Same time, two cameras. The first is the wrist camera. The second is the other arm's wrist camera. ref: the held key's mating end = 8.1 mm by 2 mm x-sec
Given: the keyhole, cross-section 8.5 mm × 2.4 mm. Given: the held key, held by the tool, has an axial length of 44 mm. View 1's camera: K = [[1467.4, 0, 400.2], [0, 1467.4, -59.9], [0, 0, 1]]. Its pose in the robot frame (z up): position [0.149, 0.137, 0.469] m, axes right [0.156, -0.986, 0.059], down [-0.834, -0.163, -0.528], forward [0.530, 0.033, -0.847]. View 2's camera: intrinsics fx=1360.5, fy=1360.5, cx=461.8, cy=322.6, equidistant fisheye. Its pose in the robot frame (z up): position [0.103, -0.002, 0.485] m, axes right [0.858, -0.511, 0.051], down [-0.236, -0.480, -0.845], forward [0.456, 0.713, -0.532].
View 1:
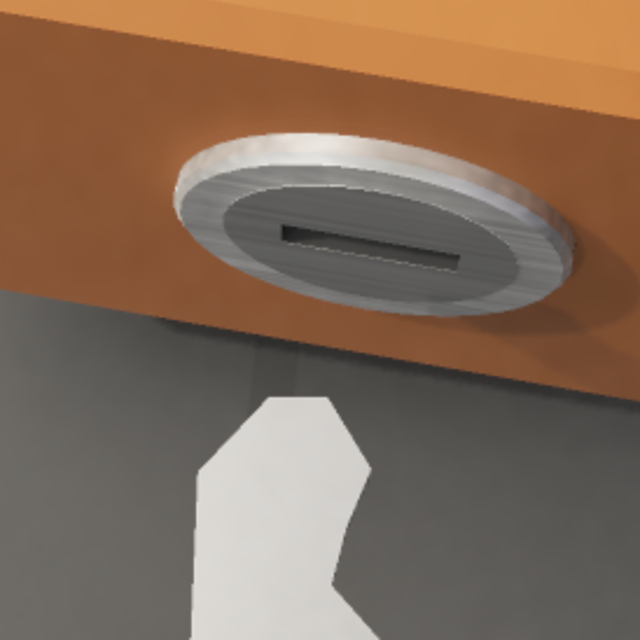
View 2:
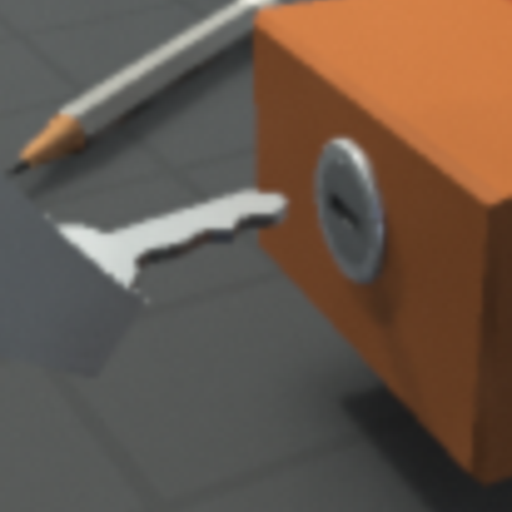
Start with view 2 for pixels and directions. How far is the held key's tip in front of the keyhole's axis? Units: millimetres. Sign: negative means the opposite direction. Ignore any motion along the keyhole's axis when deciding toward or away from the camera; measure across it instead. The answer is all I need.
-0.4

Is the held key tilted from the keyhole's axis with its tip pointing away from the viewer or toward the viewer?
away

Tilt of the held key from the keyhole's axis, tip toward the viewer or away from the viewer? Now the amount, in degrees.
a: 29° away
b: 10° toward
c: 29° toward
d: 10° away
d
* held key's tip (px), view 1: x=298, y=403
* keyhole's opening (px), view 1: x=369, y=247
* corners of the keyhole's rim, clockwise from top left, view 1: x=281, y=223, x=460, y=254, x=456, y=271, x=281, y=241
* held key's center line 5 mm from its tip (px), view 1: x=297, y=526
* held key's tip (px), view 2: x=281, y=204
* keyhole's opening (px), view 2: x=345, y=213
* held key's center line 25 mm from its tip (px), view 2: x=109, y=259
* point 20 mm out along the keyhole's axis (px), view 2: x=202, y=246
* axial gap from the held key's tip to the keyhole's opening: 8.3 mm
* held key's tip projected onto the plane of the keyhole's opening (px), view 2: x=339, y=191
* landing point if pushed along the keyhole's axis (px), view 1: x=332, y=223

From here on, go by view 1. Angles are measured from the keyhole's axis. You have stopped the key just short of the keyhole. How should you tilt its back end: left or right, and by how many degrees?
Left, 11°

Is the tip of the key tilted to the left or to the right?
The tip is tilted to the left.
